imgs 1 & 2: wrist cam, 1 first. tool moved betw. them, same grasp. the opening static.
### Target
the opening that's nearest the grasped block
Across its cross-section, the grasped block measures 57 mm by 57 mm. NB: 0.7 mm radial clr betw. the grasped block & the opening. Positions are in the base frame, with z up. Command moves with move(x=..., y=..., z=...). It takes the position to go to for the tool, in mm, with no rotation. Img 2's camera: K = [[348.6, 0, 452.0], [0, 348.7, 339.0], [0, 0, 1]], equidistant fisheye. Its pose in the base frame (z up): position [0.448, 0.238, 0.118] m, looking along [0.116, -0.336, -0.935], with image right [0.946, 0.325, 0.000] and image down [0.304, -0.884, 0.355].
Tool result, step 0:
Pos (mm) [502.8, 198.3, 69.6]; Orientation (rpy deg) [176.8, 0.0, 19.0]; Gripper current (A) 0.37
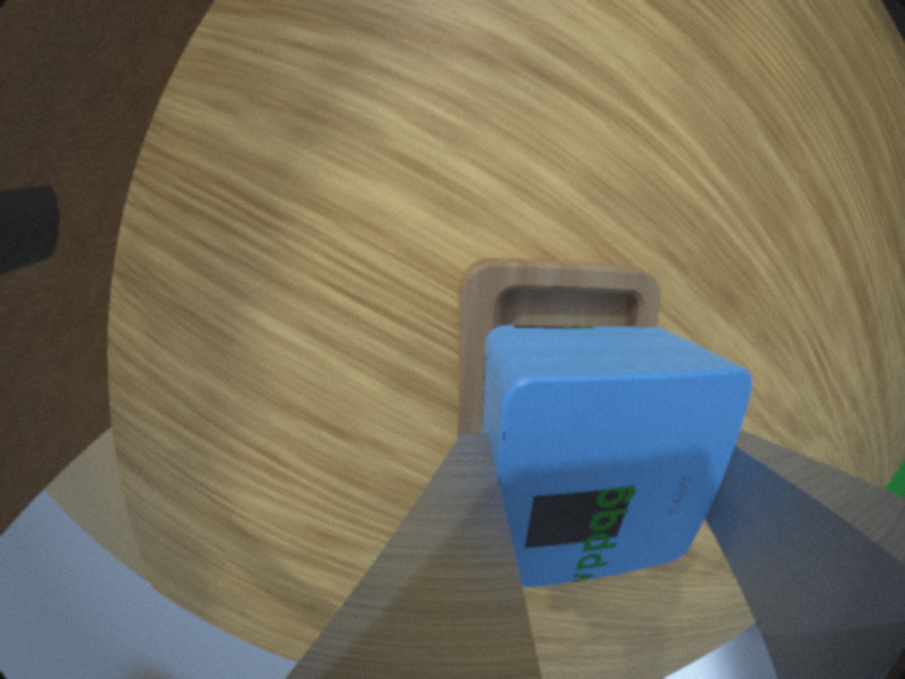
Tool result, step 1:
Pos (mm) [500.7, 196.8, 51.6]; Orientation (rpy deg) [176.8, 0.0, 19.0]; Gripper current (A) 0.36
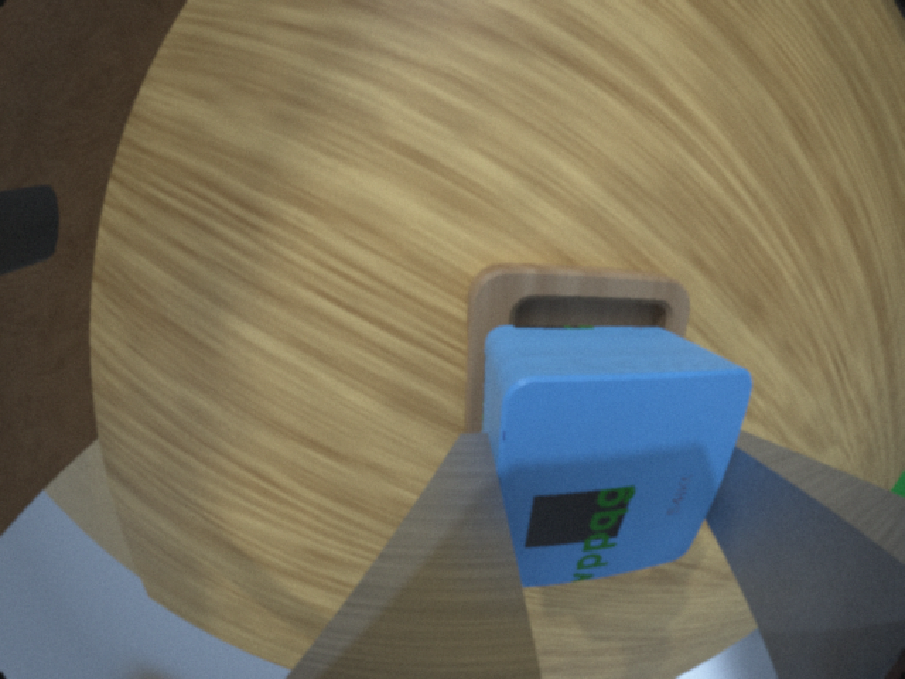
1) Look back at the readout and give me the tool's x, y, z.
[500.7, 196.8, 51.6]
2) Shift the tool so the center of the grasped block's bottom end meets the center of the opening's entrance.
move(x=511.6, y=201.9, z=31.1)
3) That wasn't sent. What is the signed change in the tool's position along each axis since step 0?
[-2.1, -1.5, -18.0]
